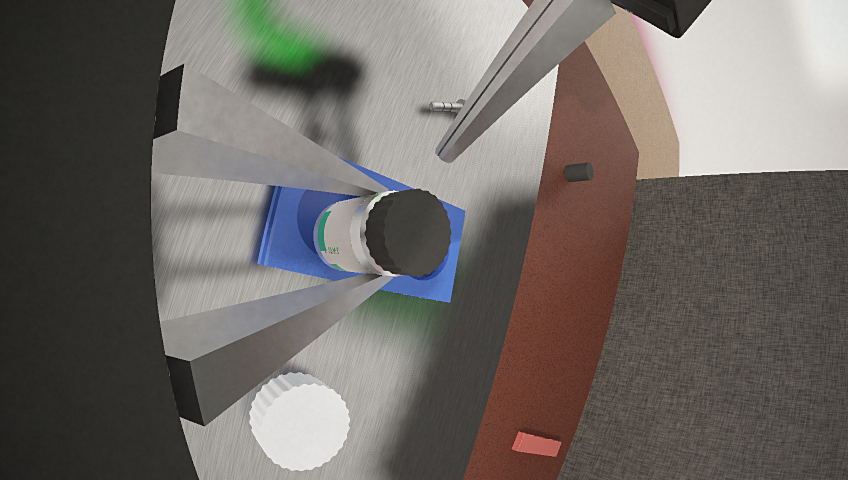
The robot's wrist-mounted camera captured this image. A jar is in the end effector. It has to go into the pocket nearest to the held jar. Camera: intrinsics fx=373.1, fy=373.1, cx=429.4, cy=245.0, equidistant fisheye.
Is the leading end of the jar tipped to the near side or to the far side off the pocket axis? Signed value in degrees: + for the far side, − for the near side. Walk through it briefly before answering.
Leading end at [342, 236]
50 mm back along its center line: [405, 233]
If it were straight, that would be at [406, 234]
The difference has a component of 0.5 px to the near side
At about 2.1 px/mm, that's 0.5 / 2.1 = 0.2 mm
Its rear end leans asin(0.2 / 50) = 0° that way
Final answer: 0
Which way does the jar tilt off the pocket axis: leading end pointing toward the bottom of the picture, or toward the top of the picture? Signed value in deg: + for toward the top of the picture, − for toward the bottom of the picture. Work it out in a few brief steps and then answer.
Leading end at [342, 236]
50 mm back along its center line: [405, 233]
If it were straight, that would be at [406, 234]
The difference has a component of 1.8 px toward the top of the picture
At about 2.65 px/mm, that's 1.8 / 2.65 = 0.7 mm
Its rear end leans asin(0.7 / 50) = 1° that way, so its leading end points toward the bottom of the picture
Final answer: -1
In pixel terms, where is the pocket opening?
[335, 217]
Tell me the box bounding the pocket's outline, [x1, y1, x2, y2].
[297, 175, 371, 259]
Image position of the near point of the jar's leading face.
[315, 238]
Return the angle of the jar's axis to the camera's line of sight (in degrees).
28
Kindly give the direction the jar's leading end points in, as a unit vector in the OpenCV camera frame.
[-0.66, 0.00, 0.75]
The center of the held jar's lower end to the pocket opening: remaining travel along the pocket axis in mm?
7.3 mm
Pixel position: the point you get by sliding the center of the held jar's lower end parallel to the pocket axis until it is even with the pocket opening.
[336, 236]
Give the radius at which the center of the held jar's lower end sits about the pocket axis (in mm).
9.5
